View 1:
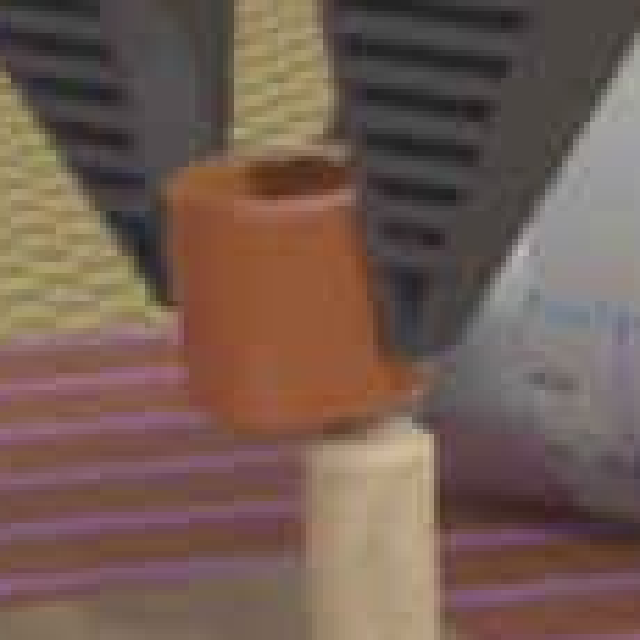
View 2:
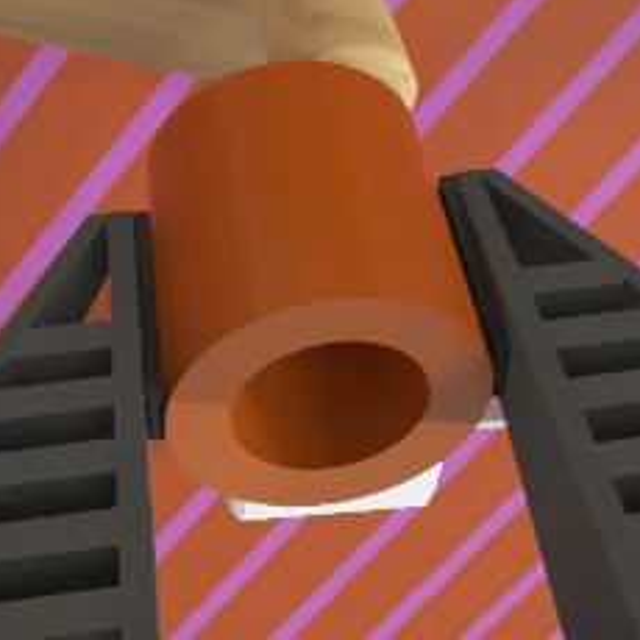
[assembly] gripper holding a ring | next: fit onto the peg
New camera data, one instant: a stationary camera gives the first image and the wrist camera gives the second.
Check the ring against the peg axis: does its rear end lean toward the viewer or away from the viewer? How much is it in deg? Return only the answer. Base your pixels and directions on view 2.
1° away
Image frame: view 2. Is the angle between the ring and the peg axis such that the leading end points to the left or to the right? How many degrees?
3° right
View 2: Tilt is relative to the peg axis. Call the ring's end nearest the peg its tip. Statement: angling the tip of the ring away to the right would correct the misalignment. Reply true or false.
false
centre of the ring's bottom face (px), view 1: (306, 386)
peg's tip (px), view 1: (367, 429)
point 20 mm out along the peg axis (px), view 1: (363, 227)
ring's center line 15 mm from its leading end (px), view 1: (294, 236)
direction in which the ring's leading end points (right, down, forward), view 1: [0.07, 0.94, 0.33]
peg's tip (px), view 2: (354, 113)
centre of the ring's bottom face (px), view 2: (282, 159)
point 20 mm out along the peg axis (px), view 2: (423, 325)
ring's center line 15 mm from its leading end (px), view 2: (315, 328)
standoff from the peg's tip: 3.1 mm
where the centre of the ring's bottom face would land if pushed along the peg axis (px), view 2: (275, 130)
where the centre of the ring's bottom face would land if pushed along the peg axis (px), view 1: (307, 416)
